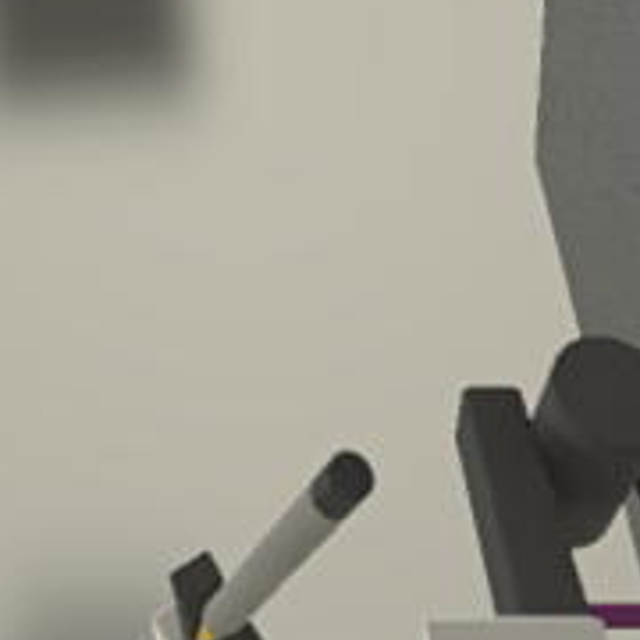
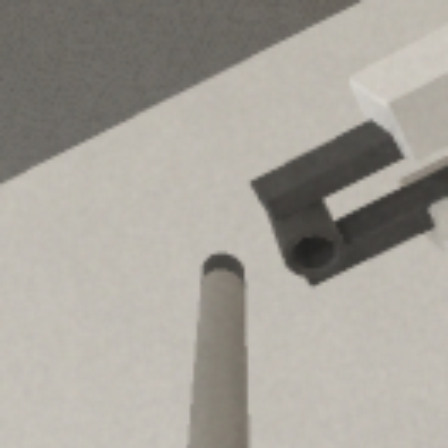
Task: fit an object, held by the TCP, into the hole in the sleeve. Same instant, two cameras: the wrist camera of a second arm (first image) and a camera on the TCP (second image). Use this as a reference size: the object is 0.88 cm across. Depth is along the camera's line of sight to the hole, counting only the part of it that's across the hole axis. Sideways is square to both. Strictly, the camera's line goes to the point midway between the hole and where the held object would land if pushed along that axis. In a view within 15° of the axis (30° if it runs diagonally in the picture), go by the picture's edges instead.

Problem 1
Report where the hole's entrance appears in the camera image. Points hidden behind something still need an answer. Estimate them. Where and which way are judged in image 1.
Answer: [559, 495]
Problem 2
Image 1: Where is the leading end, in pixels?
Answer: [353, 472]
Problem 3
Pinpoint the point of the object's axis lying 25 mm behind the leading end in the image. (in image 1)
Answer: [306, 524]
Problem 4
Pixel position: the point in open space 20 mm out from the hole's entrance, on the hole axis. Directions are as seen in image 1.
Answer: [532, 552]
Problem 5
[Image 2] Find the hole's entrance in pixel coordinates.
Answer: [314, 254]
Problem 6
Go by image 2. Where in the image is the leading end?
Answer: [223, 269]
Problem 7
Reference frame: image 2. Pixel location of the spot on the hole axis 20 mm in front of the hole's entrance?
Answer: [335, 306]
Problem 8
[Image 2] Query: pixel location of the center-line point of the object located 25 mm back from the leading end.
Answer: [221, 318]
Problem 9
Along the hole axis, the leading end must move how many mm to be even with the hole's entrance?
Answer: 28.5 mm
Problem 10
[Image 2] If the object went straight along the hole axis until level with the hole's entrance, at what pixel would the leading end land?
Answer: [205, 199]
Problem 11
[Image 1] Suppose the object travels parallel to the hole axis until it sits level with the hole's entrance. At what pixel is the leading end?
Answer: [367, 388]
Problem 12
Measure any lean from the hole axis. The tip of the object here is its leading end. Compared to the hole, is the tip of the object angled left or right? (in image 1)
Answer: Right.
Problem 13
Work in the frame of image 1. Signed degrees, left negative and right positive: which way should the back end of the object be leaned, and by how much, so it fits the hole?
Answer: +16°
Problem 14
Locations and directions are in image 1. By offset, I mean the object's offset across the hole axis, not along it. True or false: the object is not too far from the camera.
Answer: False
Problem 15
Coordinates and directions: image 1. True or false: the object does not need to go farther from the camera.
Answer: True
